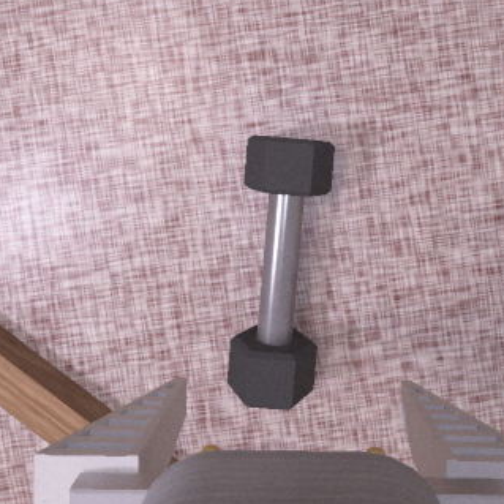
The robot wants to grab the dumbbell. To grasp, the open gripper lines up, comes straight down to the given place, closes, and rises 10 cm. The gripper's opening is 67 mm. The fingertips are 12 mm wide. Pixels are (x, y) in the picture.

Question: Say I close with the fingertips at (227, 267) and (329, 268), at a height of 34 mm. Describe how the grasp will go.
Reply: It slips out of the fingers as they lift.
